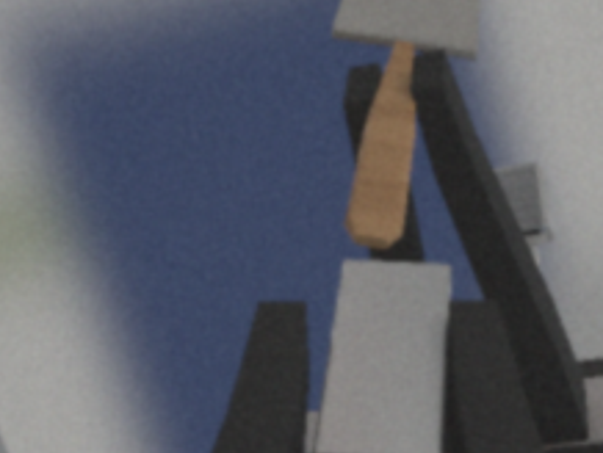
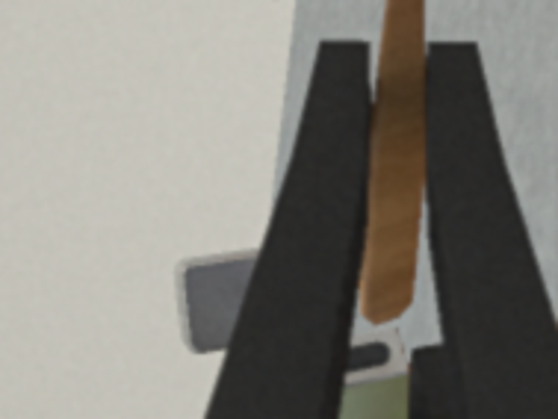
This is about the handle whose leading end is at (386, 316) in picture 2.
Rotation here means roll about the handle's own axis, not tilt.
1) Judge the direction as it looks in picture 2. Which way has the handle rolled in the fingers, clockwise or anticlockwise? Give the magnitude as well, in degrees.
Anticlockwise, 22 deg
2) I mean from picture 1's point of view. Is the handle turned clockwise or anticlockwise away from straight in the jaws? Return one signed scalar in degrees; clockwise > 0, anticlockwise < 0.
22
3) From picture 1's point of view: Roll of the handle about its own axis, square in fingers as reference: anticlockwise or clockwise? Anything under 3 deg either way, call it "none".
Clockwise
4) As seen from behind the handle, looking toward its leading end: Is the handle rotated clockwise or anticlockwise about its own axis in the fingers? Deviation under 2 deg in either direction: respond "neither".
Anticlockwise
